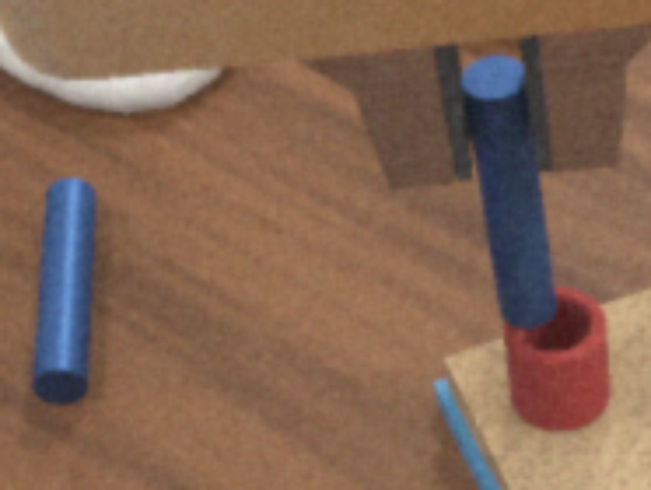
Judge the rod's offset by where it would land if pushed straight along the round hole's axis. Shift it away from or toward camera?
Toward
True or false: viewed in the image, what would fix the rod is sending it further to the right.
True
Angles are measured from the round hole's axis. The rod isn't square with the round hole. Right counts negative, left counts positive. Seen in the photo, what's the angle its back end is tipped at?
2°
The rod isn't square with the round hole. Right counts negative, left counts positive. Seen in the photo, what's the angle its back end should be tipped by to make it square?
-2°
